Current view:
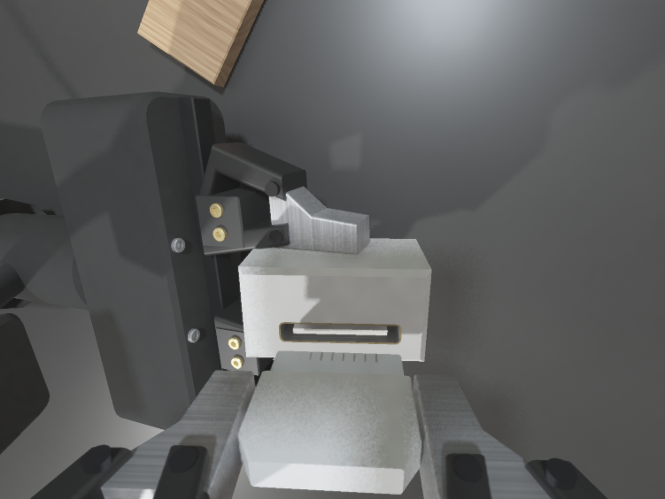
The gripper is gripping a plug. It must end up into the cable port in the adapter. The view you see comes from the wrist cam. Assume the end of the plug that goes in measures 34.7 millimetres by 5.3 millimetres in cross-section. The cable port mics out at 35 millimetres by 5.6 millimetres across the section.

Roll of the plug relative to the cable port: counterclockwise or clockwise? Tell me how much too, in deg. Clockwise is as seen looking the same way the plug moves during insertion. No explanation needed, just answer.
0°
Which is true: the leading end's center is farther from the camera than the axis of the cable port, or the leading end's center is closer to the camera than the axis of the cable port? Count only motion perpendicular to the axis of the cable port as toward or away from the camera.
Farther
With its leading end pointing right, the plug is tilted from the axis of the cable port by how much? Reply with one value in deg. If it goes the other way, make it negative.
1
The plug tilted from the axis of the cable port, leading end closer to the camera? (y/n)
Yes
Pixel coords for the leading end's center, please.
(338, 359)
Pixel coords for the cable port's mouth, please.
(339, 333)
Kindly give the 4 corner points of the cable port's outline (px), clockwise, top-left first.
(280, 323), (400, 326), (399, 343), (281, 340)
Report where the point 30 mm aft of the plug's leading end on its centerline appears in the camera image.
(328, 451)
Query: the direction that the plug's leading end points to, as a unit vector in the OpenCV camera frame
[0.06, -0.34, 0.94]
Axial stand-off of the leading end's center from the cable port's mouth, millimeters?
7 mm
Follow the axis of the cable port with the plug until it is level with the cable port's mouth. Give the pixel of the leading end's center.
(339, 346)
